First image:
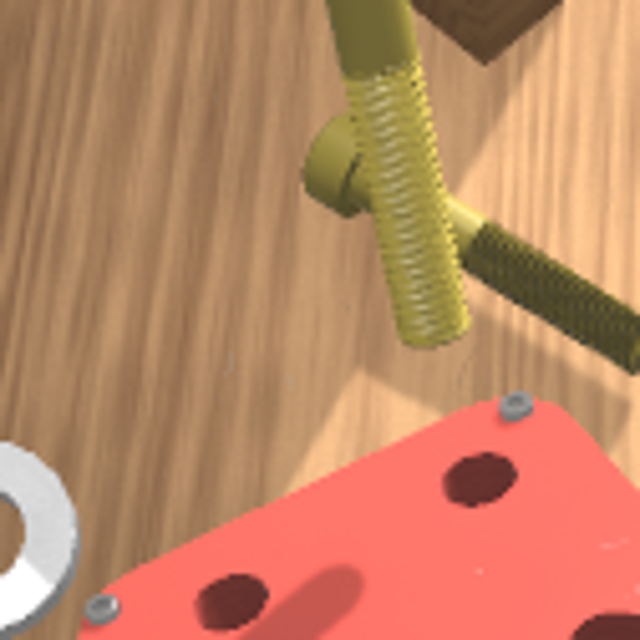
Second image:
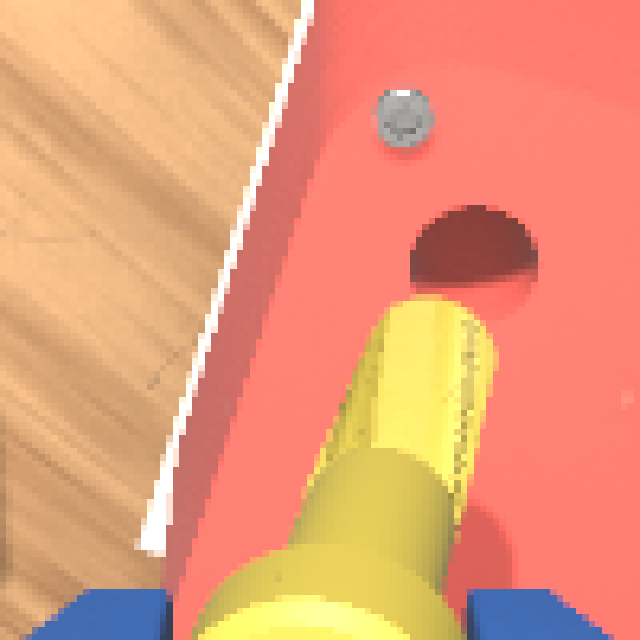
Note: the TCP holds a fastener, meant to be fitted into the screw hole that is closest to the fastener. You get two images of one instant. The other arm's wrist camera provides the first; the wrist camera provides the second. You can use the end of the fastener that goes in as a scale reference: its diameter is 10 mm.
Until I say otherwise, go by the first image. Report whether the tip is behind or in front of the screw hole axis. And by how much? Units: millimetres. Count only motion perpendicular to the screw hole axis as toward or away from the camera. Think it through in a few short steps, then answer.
The first image: tip at [434, 332], screw hole at [478, 479]
The second image: tip at [430, 357], screw hole at [473, 266]
Let g be the gap along the axis, d the offset away from the first image's camera, and s the offset to the right in the first image
s ≈ -0.6 mm
In the first image it looks 19.9 mm out along the axis: 0.77 g + 0.64 d = 19.9
In the second image it looks 6.3 mm out along the axis: 0.41 g - 0.61 d - 0.68 s = 6.3
Solving: g = 21.7 mm, d = 4.9 mm
So: Behind, 4.9 mm

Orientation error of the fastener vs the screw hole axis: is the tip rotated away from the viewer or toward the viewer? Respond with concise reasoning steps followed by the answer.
If it were straight, the fastener would be seen about 55° from end-on
It's seen about 66° from end-on
Its tail end leans 66 - 55 = 11° away from the viewer, so its tip points toward the viewer
So: Toward

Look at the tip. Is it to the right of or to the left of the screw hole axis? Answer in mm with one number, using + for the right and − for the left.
-0.6

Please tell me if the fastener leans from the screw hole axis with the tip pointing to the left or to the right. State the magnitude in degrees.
Left, 3°

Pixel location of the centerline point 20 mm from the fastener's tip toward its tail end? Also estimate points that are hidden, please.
[404, 183]

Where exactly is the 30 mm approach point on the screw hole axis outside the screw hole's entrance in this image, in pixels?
[431, 300]

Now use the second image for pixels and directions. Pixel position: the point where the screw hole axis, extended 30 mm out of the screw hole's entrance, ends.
[496, 434]

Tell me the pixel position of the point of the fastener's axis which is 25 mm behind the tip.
[395, 467]

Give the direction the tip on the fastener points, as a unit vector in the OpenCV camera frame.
[0.13, -0.37, 0.92]

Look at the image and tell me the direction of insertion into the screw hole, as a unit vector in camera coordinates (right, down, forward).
[0.00, -0.52, 0.86]

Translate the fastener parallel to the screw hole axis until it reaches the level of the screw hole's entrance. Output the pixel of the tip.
[419, 242]

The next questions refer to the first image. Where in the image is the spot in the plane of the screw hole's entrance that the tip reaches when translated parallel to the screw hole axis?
[468, 458]

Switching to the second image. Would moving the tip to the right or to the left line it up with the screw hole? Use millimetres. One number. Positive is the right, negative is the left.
4.2
